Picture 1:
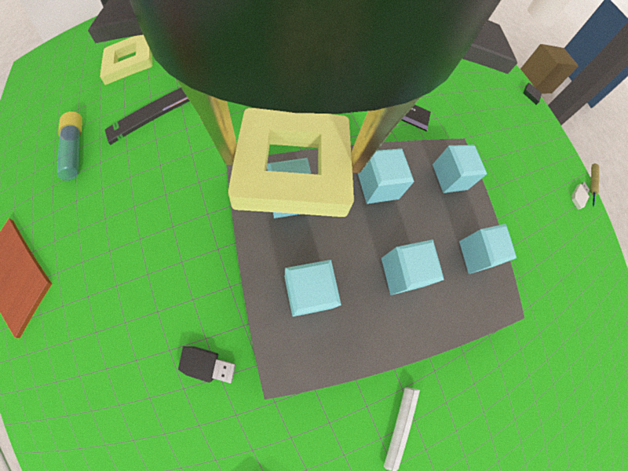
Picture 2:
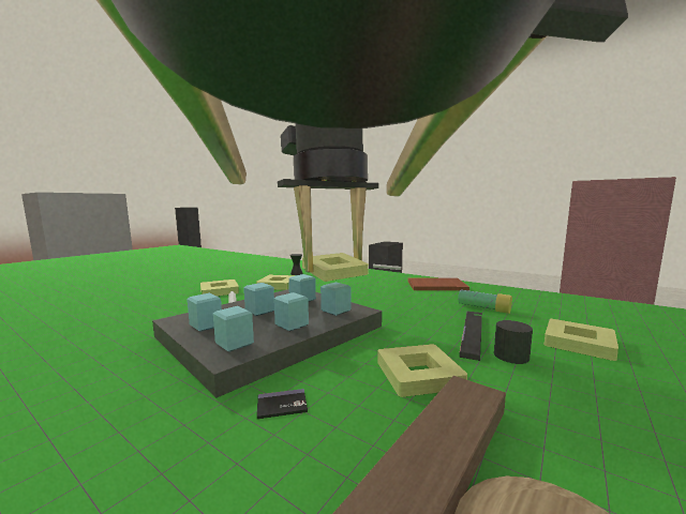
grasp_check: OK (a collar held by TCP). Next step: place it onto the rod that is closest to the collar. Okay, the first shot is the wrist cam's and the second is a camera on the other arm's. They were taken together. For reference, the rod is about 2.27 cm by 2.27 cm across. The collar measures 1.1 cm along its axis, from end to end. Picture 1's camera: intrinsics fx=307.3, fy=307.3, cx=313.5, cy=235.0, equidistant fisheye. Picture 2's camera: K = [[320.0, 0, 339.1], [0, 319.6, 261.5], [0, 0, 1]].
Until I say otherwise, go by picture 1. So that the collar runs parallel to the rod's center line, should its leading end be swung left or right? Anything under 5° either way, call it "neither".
neither
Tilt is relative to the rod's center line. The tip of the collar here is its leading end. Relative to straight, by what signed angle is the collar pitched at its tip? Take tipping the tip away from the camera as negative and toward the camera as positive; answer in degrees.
+6°
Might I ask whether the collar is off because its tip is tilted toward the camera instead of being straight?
Yes
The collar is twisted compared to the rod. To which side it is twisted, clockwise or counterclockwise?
Clockwise
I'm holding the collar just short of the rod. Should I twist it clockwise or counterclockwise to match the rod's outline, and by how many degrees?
Counterclockwise, 14 degrees.
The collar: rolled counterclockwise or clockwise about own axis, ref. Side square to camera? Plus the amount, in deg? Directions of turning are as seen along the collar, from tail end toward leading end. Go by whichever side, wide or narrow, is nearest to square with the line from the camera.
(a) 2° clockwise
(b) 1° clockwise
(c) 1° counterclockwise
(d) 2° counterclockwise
d
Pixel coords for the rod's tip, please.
(291, 176)
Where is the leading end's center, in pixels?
(292, 165)
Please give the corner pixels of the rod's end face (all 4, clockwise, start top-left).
(270, 164), (304, 159), (311, 190), (276, 195)
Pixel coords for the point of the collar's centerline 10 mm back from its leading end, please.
(294, 152)
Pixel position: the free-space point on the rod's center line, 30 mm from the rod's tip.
(293, 145)
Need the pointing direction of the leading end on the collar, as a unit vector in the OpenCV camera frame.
[-0.12, 0.39, 0.91]
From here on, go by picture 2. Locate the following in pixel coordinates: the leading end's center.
(334, 270)
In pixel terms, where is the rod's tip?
(335, 285)
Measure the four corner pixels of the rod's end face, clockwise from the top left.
(323, 285), (335, 282), (348, 285), (335, 288)
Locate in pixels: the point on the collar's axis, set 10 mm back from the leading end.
(334, 261)
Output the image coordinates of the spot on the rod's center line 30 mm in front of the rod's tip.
(335, 257)
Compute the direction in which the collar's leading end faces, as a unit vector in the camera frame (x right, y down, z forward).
[-0.03, 0.96, 0.27]
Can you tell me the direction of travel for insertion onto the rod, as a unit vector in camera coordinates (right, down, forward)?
[0.01, 0.98, 0.18]
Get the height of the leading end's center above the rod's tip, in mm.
15.2 mm
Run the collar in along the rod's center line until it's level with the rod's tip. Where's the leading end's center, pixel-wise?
(334, 284)
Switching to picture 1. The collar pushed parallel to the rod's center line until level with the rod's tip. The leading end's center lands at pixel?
(291, 179)
